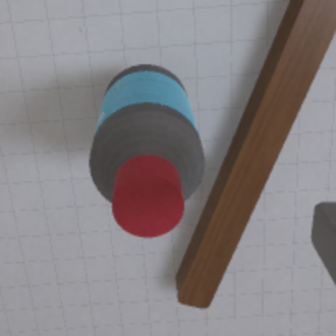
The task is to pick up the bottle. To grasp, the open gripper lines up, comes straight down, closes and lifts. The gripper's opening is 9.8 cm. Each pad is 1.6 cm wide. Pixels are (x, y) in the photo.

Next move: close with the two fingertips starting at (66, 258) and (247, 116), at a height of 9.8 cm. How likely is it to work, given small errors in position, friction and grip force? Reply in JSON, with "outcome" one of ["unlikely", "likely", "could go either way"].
{"outcome": "likely"}
